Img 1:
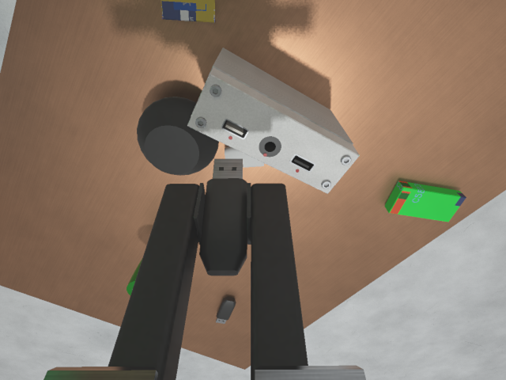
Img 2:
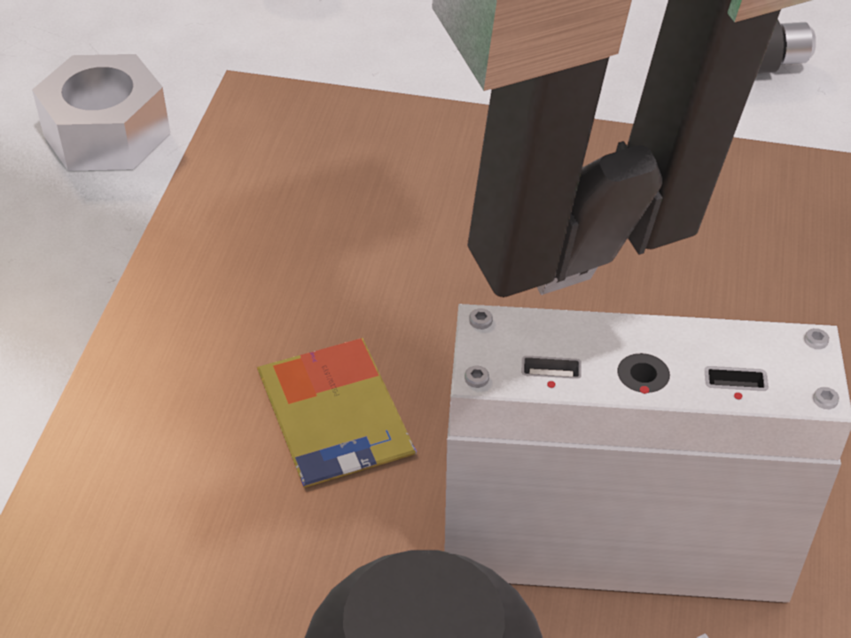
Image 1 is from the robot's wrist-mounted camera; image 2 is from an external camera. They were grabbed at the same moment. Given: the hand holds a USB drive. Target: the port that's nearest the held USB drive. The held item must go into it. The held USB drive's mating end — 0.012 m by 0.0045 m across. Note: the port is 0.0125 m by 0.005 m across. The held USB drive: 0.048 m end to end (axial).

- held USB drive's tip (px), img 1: x=228, y=161
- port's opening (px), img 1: x=235, y=129
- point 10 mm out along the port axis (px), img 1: x=234, y=137
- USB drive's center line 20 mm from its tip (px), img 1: x=226, y=201
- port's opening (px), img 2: x=551, y=367
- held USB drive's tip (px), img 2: x=561, y=278
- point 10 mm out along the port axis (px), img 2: x=554, y=337
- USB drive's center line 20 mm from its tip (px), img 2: x=586, y=235
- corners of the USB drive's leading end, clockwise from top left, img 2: x=531, y=277, x=582, y=260, x=591, y=279, x=540, y=295
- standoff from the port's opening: 31.0 mm
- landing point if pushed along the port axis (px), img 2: x=551, y=375
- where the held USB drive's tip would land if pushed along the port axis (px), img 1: x=232, y=132
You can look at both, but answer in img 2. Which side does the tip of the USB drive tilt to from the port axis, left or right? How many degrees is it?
11° left
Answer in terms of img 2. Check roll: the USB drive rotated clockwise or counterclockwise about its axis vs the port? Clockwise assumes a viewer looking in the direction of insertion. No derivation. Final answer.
counterclockwise
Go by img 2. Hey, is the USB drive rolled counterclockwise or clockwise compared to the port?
counterclockwise
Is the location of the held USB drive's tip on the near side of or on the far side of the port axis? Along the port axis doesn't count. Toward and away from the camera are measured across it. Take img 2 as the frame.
near side
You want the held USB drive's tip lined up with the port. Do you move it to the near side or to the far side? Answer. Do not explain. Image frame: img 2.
far side
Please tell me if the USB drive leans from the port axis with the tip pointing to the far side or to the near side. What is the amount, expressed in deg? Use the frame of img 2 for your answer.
18° to the far side
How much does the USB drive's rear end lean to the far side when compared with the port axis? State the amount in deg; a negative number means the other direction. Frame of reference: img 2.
-18
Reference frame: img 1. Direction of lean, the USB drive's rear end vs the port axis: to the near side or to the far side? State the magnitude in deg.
21° to the far side
